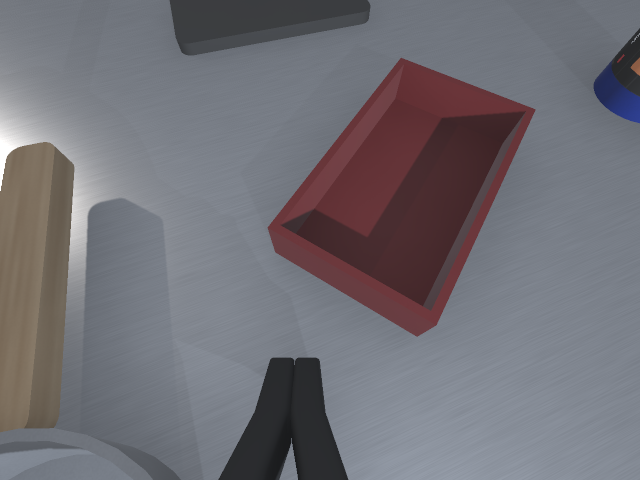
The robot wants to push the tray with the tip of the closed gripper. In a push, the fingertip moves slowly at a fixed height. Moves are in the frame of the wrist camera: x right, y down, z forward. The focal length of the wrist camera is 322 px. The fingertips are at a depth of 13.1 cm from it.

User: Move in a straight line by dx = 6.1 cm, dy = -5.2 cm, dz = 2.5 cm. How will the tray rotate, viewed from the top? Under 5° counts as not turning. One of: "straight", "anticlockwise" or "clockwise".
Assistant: anticlockwise

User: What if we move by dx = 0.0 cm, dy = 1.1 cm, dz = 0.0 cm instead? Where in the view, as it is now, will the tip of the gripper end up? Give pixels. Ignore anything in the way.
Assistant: (295, 402)

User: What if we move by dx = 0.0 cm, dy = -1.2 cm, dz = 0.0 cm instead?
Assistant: (295, 346)
